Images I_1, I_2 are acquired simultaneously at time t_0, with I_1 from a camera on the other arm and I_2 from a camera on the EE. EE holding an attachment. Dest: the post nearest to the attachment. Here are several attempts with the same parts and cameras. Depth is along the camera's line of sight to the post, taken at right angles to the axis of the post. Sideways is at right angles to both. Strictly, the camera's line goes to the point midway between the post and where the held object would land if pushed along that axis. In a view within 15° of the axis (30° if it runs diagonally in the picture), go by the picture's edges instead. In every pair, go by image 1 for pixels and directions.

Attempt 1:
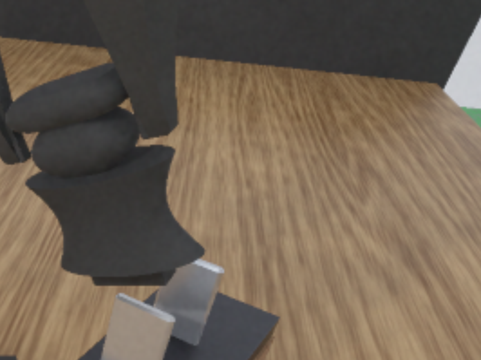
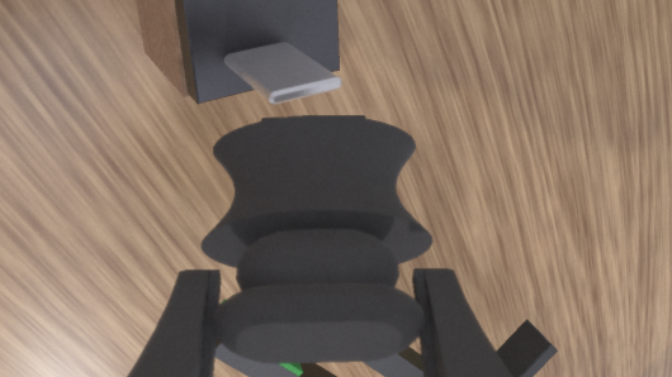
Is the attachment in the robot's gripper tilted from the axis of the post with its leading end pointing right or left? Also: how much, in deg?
Right, 28°
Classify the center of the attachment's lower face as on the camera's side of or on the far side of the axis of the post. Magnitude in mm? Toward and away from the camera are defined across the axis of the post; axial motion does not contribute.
Camera's side, 3.5 mm
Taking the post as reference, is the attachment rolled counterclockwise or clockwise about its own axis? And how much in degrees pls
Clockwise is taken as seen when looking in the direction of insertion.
Counterclockwise, 2°

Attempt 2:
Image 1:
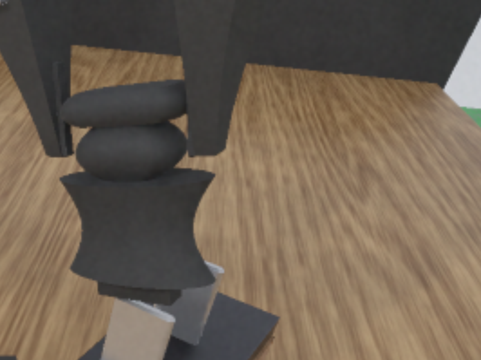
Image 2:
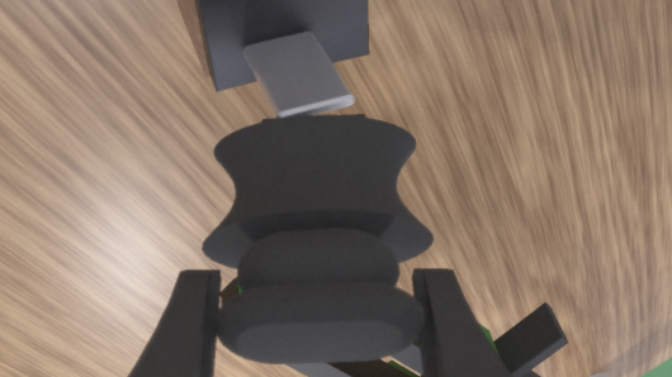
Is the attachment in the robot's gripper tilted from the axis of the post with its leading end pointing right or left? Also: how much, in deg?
Right, 16°
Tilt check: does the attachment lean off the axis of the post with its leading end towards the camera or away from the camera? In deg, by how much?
Towards, 7°
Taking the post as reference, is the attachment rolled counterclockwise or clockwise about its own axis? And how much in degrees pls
Clockwise, 1°

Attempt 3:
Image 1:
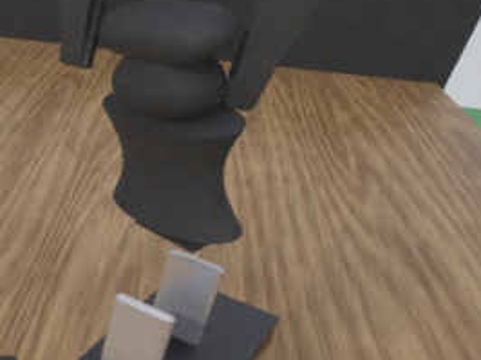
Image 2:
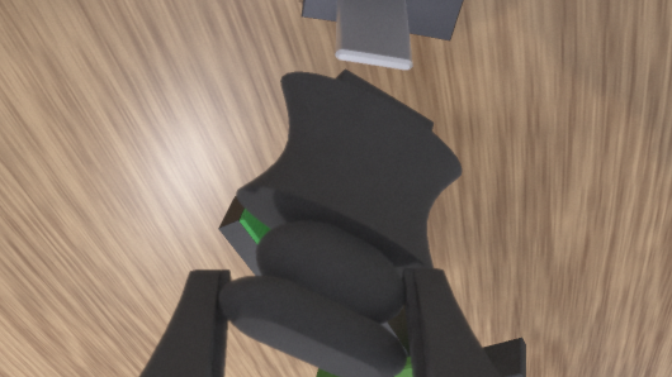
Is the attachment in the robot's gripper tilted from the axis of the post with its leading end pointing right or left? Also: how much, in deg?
Right, 15°
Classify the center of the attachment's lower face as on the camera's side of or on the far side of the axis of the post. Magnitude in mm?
Far side, 6.2 mm
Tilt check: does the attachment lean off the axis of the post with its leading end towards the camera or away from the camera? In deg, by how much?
Away, 8°
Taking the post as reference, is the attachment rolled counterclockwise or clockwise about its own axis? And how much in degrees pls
Clockwise, 22°

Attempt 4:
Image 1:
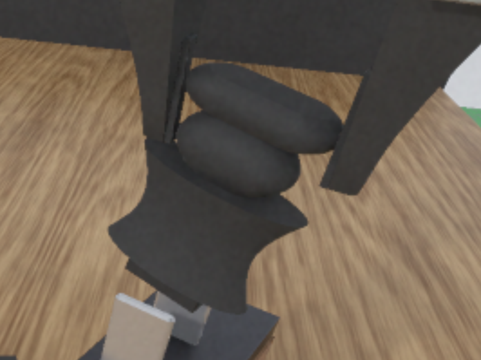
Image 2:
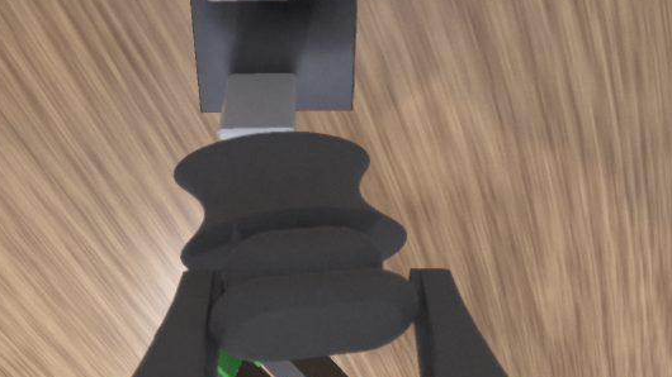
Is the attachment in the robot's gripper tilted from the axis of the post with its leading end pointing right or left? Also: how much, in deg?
Left, 10°
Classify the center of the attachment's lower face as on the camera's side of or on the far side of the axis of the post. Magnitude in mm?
Camera's side, 0.4 mm
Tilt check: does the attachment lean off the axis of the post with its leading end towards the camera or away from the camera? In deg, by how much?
Away, 4°
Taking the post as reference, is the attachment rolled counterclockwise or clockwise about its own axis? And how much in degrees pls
Clockwise, 3°
